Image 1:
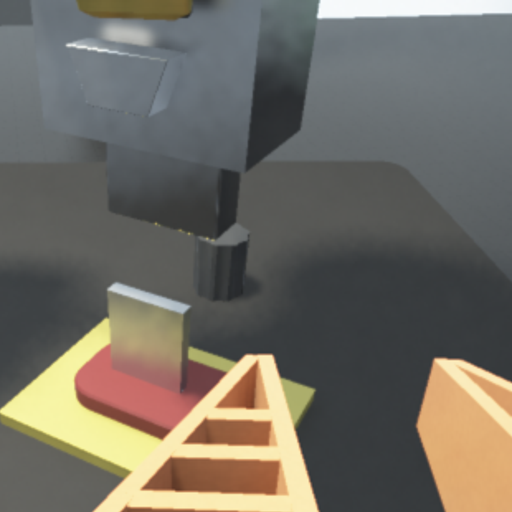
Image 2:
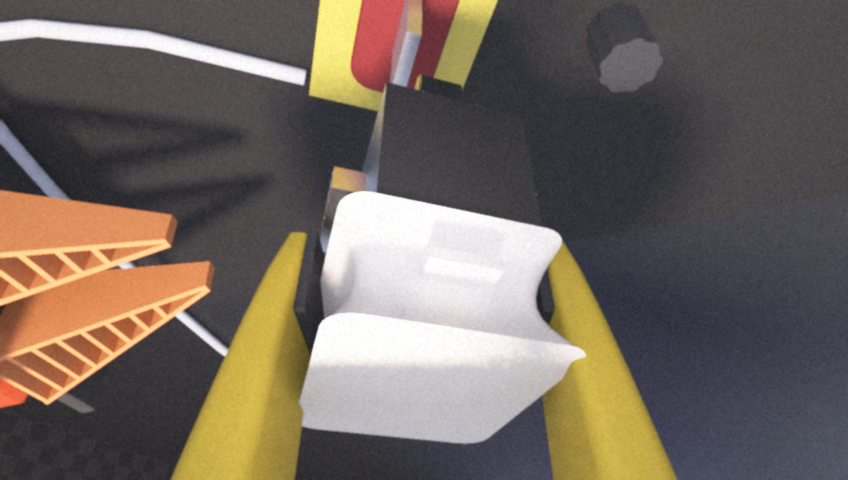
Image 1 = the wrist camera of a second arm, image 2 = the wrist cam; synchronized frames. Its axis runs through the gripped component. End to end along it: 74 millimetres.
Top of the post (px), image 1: (148, 297)
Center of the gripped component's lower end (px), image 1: (171, 217)
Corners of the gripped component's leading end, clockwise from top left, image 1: (107, 211), (132, 195), (237, 222), (215, 241)
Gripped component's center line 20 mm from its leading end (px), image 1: (173, 130)
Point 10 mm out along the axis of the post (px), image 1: (148, 262)
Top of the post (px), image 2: (404, 68)
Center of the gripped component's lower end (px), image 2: (424, 125)
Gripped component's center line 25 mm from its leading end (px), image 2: (423, 193)
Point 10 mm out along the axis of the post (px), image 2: (402, 89)
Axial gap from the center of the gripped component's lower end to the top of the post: 19.6 mm
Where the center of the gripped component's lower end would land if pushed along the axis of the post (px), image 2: (424, 81)
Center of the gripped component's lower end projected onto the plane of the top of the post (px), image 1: (169, 288)
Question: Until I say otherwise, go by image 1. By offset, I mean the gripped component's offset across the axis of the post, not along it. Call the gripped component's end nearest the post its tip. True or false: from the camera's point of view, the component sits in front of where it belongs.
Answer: False
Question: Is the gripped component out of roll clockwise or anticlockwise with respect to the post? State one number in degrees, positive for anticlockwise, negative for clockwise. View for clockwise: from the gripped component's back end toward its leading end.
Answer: -0.7
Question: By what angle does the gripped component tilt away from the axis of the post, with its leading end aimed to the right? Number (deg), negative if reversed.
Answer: 0.0
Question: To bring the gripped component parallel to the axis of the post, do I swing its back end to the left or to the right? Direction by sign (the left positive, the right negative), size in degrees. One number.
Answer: 0.0
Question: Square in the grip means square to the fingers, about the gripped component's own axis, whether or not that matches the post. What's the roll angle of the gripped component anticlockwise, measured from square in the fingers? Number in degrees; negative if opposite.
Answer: -16.4
